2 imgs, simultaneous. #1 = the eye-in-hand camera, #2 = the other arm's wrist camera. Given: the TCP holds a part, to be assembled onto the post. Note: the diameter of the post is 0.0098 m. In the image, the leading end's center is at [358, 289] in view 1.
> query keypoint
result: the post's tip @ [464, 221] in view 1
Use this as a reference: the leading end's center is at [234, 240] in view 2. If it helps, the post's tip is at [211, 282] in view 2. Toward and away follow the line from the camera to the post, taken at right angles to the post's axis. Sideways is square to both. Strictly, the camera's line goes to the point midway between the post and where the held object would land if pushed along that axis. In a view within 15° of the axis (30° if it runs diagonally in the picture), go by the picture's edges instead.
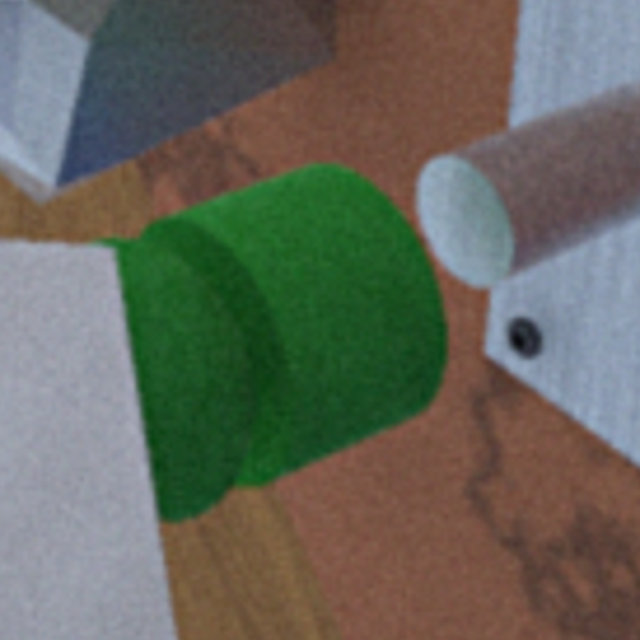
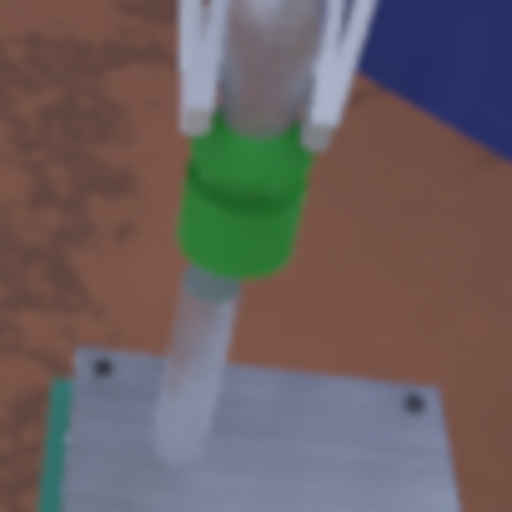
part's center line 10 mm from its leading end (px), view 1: [250, 333]
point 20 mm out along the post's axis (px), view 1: [254, 310]
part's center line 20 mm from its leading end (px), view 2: [252, 144]
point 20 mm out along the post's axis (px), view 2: [230, 192]
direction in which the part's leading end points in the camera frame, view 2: [0.01, 0.74, 0.67]
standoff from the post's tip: 0.0101 m
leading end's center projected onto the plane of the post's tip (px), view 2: [224, 284]
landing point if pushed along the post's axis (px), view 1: [460, 245]

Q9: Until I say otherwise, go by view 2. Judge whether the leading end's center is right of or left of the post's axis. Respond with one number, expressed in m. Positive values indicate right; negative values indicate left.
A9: 0.0022

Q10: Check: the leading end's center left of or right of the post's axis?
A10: right

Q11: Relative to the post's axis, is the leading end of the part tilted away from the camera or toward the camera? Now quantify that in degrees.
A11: 1° away

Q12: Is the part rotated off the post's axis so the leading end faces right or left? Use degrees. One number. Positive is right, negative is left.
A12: 1
